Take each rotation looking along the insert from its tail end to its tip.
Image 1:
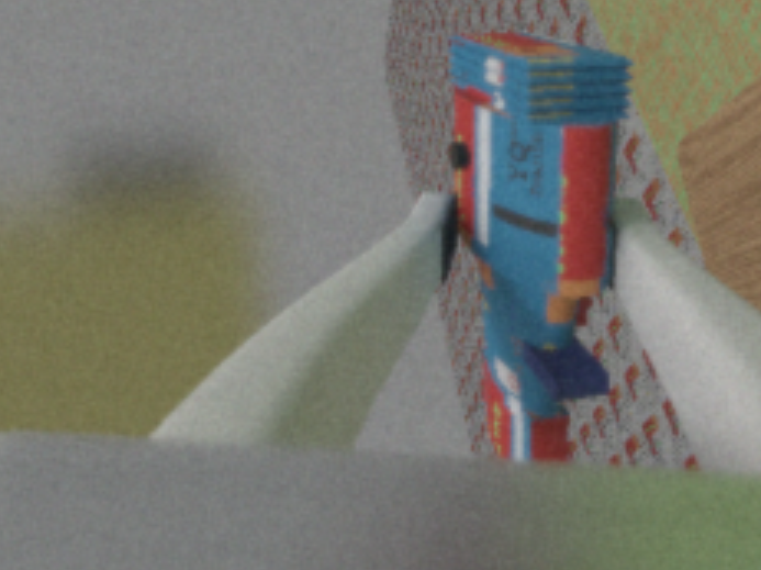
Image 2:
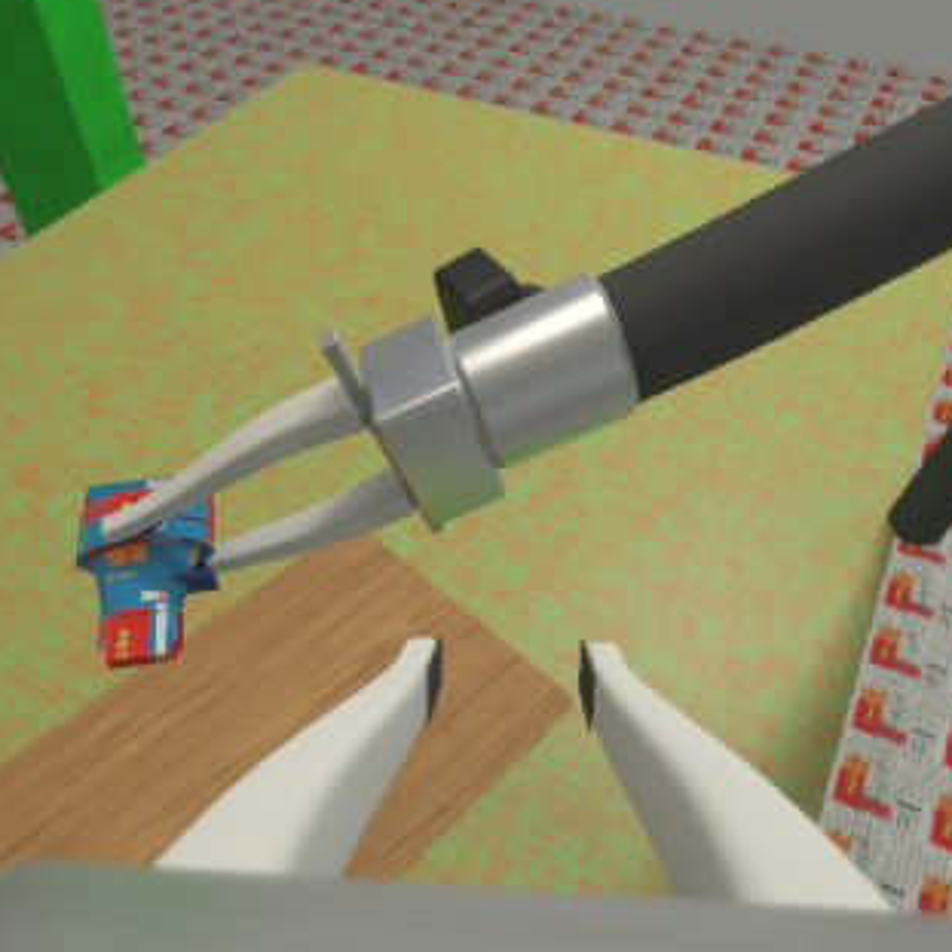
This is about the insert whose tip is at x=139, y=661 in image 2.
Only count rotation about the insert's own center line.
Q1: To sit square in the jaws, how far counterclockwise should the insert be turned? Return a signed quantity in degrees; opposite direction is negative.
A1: -21
